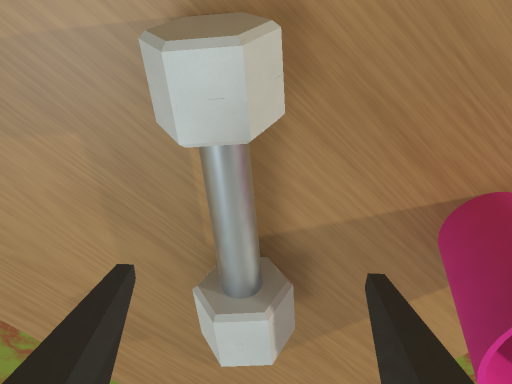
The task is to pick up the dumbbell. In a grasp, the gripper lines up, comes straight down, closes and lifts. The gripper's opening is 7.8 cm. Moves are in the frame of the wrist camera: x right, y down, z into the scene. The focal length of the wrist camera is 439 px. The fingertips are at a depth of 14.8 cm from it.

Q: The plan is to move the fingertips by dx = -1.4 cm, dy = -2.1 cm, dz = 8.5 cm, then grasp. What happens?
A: It's held firmly, and lifts cleanly.
